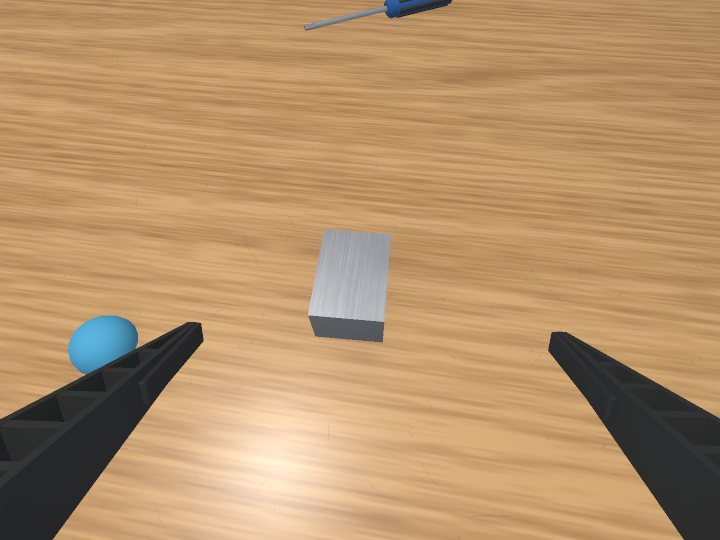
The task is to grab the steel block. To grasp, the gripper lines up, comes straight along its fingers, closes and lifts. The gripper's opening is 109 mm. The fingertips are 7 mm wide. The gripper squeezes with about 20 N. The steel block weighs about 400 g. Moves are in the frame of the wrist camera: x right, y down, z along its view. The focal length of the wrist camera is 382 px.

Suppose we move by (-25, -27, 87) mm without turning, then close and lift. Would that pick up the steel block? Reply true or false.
true

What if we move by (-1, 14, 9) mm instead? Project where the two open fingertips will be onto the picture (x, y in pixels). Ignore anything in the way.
(210, 368) and (533, 378)

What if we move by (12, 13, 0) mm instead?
(239, 371) and (587, 382)
